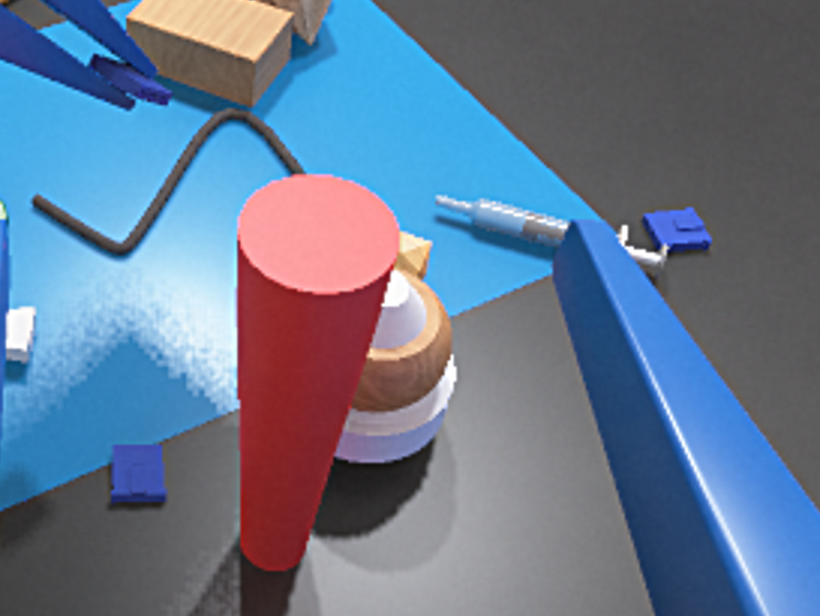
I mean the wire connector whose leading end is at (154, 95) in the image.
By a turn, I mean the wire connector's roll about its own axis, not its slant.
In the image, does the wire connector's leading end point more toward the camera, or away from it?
toward
